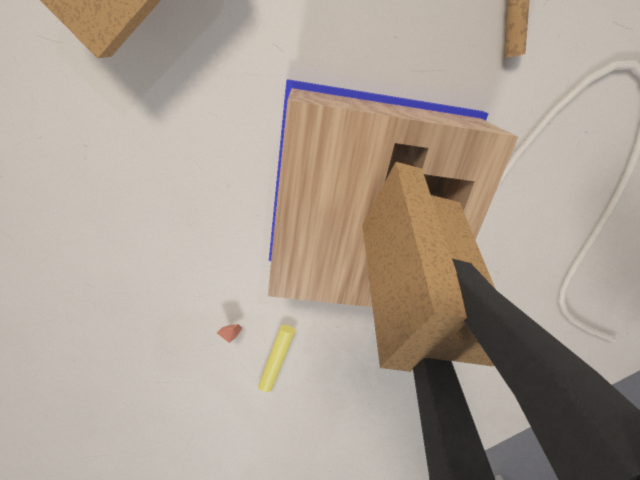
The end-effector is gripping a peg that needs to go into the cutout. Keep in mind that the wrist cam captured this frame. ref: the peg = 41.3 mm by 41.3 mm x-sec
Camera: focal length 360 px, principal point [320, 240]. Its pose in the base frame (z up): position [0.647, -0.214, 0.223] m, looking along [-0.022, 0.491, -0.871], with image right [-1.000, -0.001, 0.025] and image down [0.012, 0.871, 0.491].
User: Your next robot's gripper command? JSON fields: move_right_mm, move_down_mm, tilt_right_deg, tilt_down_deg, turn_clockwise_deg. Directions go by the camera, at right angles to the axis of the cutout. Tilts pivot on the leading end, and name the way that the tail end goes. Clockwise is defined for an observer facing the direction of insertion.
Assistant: {"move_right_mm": 6.5, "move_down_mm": -3.9, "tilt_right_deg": 1, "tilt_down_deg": -17, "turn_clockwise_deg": -8}
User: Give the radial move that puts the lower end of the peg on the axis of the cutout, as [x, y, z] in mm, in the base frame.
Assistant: [-6.5, -3.9, 0.0]
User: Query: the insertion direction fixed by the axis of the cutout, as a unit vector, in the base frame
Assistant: [0.00, 0.00, -1.00]
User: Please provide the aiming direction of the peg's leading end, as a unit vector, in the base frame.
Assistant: [-0.02, -0.30, -0.95]
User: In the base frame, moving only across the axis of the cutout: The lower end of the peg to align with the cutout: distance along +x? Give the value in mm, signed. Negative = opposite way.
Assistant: -7
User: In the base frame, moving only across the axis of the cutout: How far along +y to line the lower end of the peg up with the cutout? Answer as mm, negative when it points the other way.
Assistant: -4
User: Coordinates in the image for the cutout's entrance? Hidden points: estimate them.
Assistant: [426, 193]
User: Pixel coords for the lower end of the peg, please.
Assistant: [415, 204]
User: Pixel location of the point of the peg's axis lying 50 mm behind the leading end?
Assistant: [438, 285]
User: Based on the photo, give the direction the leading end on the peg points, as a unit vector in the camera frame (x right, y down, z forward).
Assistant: [-0.01, -0.73, 0.68]
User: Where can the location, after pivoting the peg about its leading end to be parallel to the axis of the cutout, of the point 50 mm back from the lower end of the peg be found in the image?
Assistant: [448, 257]
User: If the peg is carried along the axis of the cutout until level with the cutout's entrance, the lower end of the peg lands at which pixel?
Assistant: [412, 200]
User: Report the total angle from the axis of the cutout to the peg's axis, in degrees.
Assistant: 18 degrees
